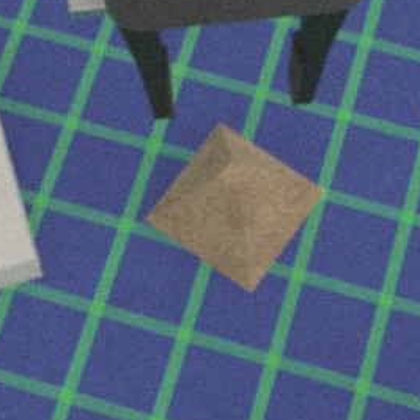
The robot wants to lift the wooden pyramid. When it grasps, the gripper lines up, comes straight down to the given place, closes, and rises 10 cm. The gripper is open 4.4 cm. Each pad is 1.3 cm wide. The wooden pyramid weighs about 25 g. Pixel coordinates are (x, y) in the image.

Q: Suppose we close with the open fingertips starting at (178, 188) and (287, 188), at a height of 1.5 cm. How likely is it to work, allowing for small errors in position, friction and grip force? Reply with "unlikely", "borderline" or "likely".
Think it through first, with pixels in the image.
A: Way in: a finger hits the wooden pyramid at (289, 181).
Answer: unlikely
